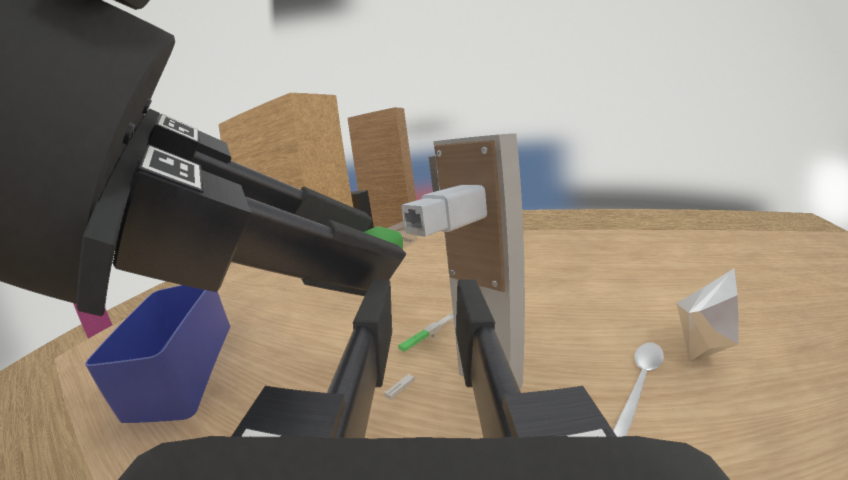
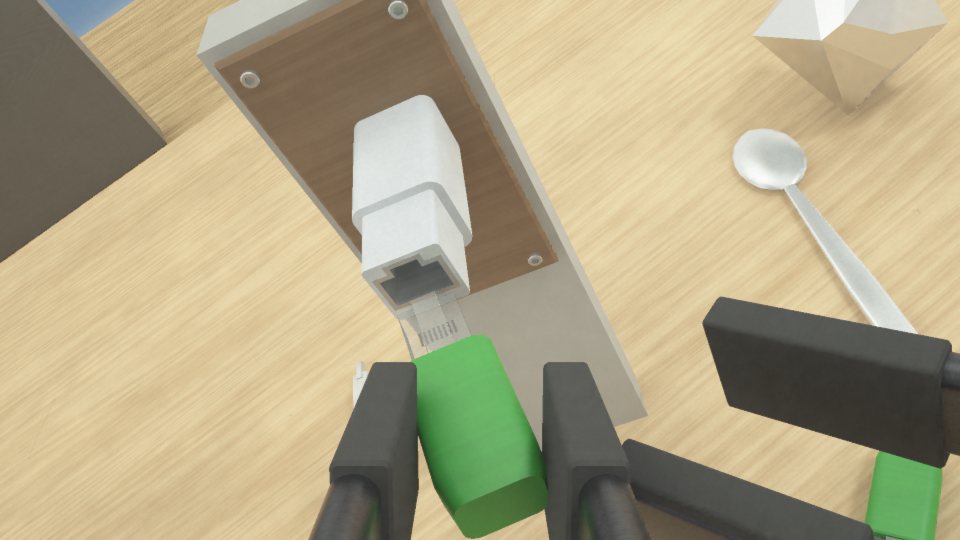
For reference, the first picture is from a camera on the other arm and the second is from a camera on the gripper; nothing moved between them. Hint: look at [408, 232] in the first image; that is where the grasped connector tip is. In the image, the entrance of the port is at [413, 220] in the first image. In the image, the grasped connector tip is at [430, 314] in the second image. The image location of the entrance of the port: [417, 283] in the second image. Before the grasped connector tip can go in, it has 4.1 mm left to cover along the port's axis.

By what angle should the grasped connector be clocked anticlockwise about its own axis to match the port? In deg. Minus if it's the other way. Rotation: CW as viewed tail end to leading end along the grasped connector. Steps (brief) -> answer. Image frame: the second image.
Across its leading end, its midline runs from [402, 326] to [457, 303]
Matched to the port, that would run from [404, 329] to [456, 299]
So it's rolled about 10° clockwise
Answer: 10
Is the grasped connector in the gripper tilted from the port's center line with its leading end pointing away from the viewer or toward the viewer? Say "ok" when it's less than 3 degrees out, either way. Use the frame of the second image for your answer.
away
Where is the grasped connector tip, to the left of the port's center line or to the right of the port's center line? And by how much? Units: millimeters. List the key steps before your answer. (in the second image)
Leading end at [430, 314], port at [417, 283]
Gap along the axis ≈ 4.1 mm
Pushed straight in, it lands at [428, 299]
Its miss has a component of 10.7 px to the right
Scale that way ≈ 5.14 px/mm
Offset = 10.7 / 5.14 = 2.1 mm
Answer: right, 2.1 mm
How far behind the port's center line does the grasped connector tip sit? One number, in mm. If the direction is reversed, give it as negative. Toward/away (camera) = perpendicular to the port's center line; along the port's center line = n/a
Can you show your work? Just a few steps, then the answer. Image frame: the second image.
The second image: leading end at [430, 314], port at [417, 283]
The first image: leading end at [408, 232], port at [413, 220]
Let g be the gap along the axis, d the offset away from the second image's camera, and s the offset to the right in the second image
s ≈ 2.1 mm
In the second image it looks 6.1 mm out along the axis: 0.71 g + 0.7 d - 0.01 s = 6.1
In the first image it looks 4.9 mm across the axis (down is positive): 0.77 d + 0.64 s = 4.9
Solving: g = 4.1 mm, d = 4.6 mm
Answer: 4.6
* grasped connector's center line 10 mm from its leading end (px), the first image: [395, 237]
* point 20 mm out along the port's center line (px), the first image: [381, 230]
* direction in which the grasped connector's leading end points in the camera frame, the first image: [0.57, -0.30, 0.77]
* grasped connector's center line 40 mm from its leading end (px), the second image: [493, 481]
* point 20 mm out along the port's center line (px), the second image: [422, 365]
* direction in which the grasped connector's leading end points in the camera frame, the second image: [-0.29, -0.60, 0.74]
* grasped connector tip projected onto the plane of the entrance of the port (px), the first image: [414, 229]
